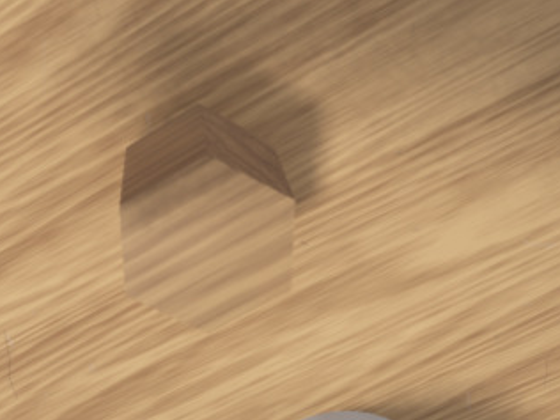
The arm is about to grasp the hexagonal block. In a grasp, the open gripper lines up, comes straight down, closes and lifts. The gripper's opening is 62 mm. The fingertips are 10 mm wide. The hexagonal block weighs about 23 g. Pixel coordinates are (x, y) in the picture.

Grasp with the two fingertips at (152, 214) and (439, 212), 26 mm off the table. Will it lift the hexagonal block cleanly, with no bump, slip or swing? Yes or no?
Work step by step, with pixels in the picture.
Way in: a finger hits the hexagonal block at (150, 212).
Answer: No
